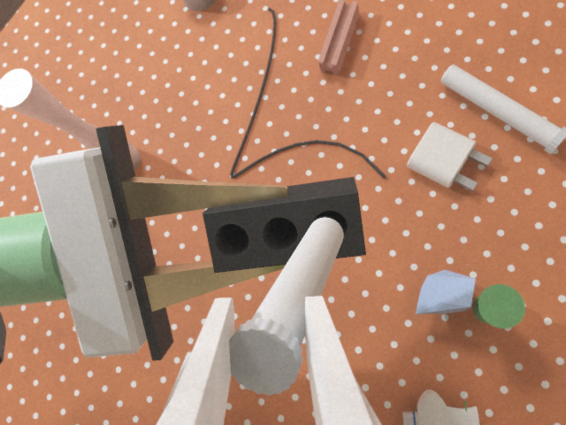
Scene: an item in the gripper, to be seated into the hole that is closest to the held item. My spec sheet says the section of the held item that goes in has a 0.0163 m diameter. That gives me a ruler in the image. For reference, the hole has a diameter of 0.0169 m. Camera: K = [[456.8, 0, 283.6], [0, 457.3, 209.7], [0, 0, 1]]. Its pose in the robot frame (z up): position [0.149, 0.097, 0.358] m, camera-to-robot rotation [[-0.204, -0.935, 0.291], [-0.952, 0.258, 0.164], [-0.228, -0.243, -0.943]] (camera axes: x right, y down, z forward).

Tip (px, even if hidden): [326, 233]
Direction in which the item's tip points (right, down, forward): [0.26, -0.30, 0.92]
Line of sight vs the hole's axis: 15°
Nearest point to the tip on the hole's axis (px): [329, 231]
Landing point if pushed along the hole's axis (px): [326, 229]
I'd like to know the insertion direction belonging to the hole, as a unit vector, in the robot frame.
[0.47, 0.00, -0.88]
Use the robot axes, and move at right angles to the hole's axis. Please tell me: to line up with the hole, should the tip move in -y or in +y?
-y
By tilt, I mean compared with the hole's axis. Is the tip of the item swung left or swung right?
It's swung right.
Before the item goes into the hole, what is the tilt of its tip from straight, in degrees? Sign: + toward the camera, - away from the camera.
+5°
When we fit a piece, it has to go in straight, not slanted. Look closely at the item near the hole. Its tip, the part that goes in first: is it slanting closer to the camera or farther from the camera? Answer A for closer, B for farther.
A
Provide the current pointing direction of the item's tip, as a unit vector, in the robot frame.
[0.49, -0.17, -0.85]
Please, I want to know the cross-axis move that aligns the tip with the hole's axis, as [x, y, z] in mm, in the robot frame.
[0.3, -1.7, 0.2]
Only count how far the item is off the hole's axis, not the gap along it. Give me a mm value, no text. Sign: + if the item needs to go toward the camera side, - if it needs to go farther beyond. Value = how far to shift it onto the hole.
1
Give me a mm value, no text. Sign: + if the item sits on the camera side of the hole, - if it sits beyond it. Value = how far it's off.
-1
